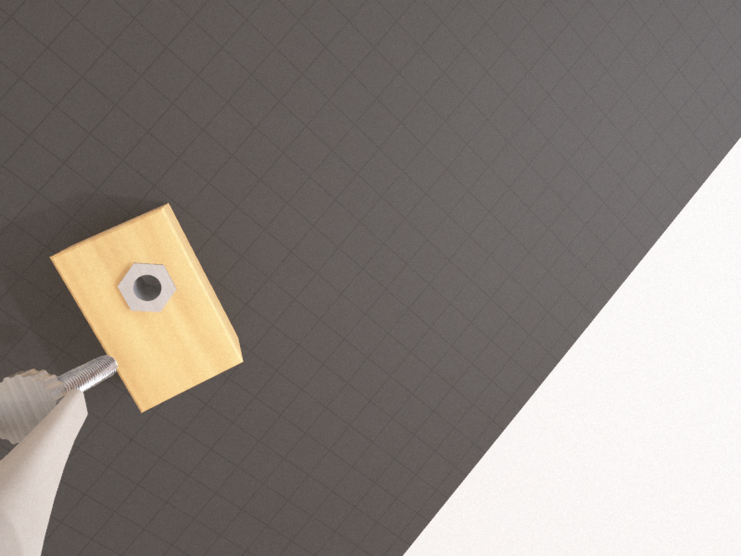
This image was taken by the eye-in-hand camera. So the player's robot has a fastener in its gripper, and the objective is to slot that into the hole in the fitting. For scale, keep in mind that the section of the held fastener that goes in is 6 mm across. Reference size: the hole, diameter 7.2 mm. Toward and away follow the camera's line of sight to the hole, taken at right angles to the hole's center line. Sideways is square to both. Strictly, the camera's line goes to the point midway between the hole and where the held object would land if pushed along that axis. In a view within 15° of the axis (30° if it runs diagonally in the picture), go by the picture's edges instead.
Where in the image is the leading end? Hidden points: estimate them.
[107, 365]
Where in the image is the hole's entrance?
[147, 287]
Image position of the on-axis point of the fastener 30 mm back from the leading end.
[44, 398]
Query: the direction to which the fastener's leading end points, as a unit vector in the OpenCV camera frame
[0.00, -0.08, 1.00]
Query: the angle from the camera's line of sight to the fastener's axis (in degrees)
27°
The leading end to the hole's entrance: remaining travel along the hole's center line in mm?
Hard to tell from nearly end-on: roughly 0 to 18 mm. A side view would help.
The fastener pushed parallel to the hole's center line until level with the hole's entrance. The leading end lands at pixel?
[108, 361]
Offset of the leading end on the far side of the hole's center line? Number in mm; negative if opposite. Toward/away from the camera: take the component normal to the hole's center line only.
22.6
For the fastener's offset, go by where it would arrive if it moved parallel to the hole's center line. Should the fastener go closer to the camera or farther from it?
Closer
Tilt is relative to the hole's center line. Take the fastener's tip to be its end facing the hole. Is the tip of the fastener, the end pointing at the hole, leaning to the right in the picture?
Yes
